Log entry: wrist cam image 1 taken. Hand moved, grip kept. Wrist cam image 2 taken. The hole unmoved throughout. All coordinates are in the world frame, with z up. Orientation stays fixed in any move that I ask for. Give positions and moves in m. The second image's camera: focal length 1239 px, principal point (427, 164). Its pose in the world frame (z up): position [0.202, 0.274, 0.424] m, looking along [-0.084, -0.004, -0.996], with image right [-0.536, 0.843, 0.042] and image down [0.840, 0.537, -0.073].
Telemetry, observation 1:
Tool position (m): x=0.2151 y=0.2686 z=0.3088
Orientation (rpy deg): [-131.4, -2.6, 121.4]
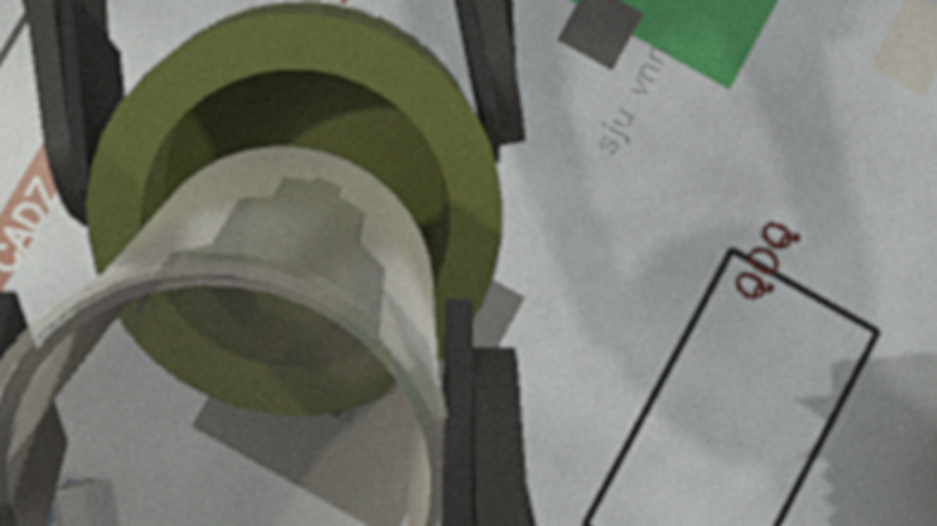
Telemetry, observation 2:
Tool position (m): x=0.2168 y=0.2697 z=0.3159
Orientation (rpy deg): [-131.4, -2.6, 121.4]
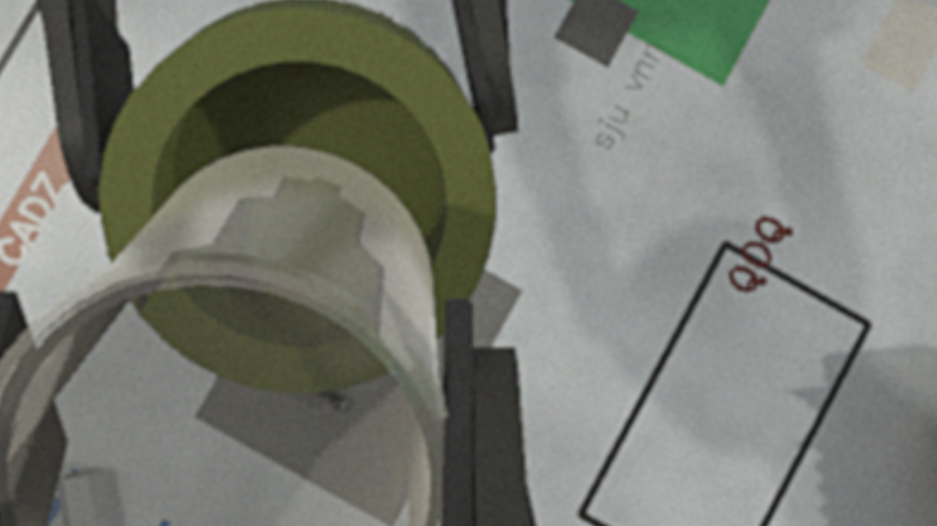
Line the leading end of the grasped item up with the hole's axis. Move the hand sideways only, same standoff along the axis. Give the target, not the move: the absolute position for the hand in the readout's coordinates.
x=0.2143 y=0.2683 z=0.3167
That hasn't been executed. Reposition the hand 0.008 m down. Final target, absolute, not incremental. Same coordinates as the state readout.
x=0.2168 y=0.2697 z=0.3079
